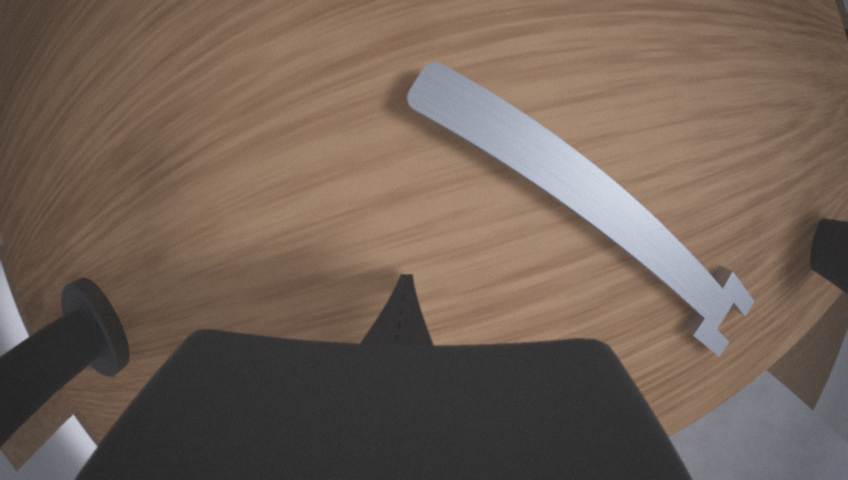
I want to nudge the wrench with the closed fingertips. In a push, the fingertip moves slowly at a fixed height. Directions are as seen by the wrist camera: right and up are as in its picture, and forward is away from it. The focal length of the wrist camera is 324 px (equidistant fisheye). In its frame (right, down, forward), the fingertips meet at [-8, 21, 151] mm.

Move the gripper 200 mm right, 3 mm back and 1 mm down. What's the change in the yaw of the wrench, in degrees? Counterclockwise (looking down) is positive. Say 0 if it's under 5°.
11
